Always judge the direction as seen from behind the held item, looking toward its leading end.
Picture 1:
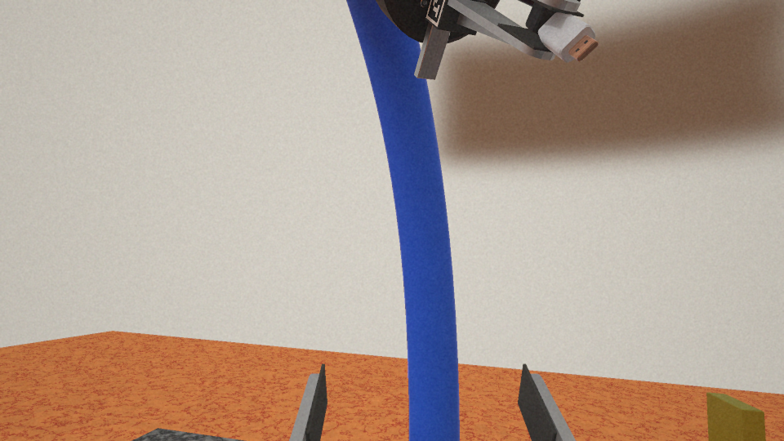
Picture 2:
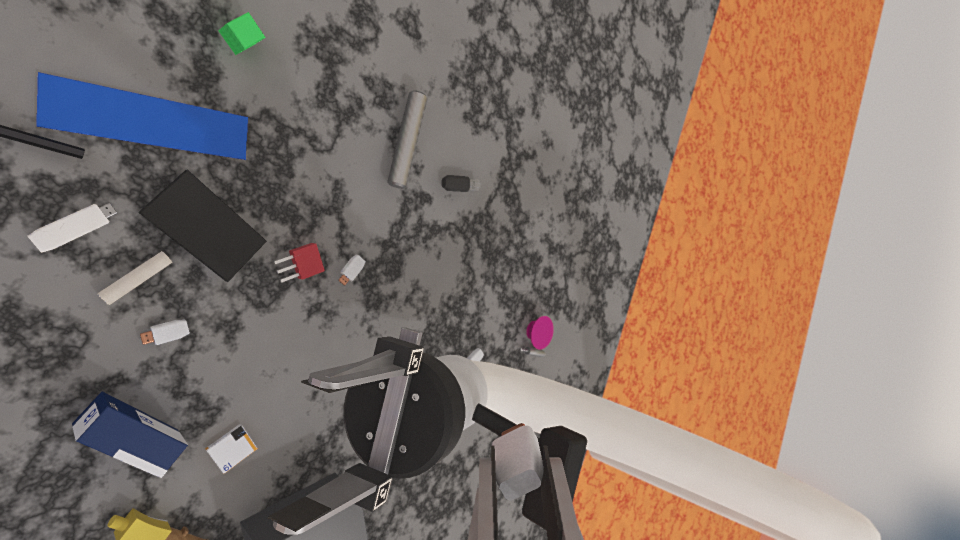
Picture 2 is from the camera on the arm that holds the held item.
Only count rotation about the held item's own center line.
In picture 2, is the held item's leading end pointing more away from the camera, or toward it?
Away
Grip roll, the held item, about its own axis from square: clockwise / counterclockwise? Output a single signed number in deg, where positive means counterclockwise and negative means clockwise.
28.3
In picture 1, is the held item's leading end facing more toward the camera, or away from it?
Toward
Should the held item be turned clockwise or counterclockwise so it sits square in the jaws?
Clockwise
